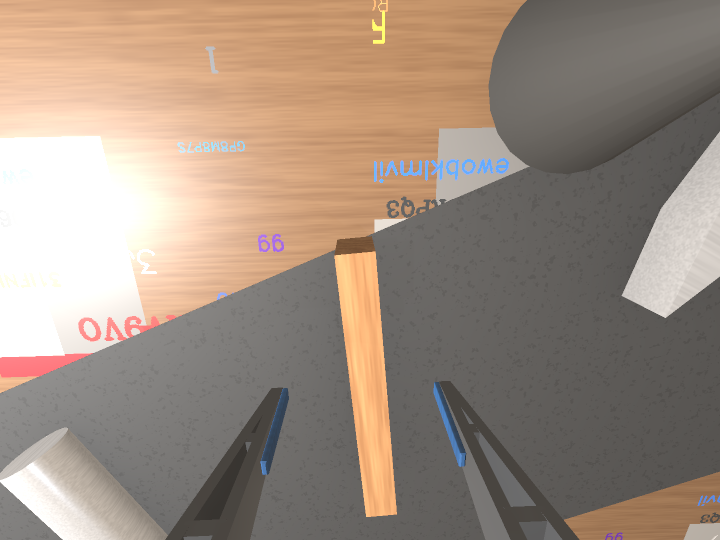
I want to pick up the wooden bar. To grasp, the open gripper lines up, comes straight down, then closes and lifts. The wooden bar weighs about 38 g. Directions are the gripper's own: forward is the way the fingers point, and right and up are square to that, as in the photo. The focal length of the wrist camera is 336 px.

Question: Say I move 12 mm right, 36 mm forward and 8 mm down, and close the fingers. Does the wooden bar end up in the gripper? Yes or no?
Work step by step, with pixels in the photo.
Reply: Open fingertips: (328, 356) and (440, 351)
Their height above the table: 16 mm
Way in: clear.
The fingers overlap it by 12 mm from their tips.
Width at the pads: 15 mm
Once gripped, the pads press on it head-on.
Weight: about 38 g
Center of mass: (368, 384), 18 mm horizontally from the middle of where it's gripped
The pads can hold that.
Answer: Yes
